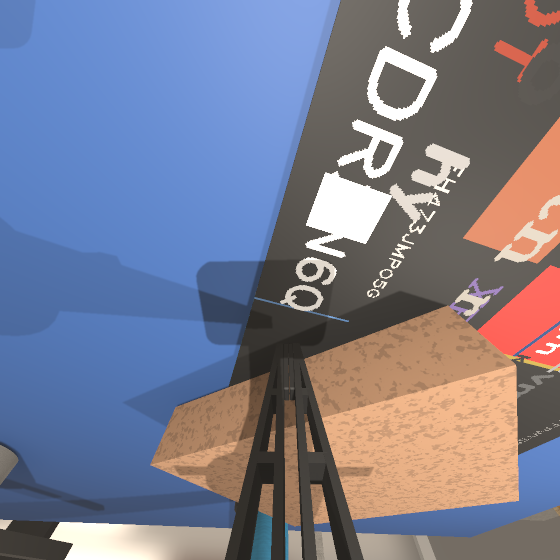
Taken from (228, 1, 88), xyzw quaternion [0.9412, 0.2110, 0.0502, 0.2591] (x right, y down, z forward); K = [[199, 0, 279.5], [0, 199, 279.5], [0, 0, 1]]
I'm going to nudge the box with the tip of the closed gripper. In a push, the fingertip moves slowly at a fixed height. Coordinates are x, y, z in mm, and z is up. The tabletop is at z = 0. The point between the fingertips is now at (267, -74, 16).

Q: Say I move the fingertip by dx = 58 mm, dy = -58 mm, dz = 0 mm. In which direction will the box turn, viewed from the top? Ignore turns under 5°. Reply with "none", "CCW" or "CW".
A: none

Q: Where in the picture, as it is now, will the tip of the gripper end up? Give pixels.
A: (324, 423)

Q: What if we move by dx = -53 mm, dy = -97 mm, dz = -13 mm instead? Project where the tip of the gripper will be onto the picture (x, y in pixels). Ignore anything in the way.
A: (168, 394)

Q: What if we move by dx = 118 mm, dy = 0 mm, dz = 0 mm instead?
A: (451, 403)
